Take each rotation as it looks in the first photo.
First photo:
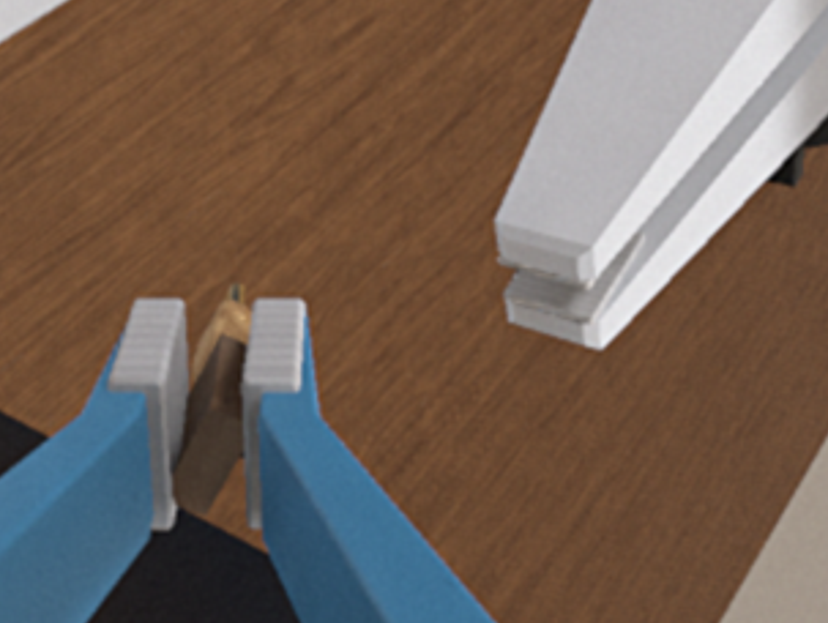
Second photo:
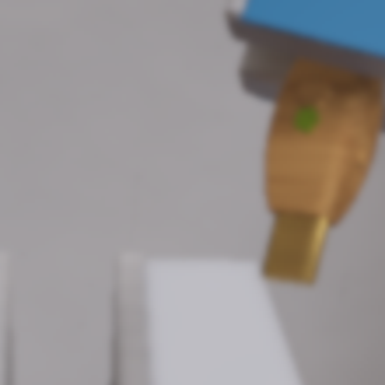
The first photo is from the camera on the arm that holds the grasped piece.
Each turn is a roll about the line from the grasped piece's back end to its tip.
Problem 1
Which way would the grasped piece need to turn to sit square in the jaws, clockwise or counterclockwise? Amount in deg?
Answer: Counterclockwise, 27 deg
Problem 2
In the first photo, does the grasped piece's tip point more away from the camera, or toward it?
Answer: Away
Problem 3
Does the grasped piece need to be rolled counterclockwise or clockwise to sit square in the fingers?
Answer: Counterclockwise
